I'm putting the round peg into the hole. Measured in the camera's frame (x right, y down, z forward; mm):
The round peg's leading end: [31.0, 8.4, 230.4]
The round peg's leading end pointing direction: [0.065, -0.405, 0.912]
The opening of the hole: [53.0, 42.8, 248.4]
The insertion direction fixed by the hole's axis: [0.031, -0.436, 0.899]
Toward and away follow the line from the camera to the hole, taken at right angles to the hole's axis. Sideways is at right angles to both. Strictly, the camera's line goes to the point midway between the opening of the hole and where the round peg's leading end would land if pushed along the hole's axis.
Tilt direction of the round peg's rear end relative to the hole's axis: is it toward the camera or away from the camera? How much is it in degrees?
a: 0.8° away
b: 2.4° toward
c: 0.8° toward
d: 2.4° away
b

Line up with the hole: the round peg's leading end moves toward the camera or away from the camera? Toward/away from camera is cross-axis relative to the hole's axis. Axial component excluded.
Away

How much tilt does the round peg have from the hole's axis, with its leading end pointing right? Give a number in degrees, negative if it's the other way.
1.4

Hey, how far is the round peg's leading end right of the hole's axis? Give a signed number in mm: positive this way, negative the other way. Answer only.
-10.7
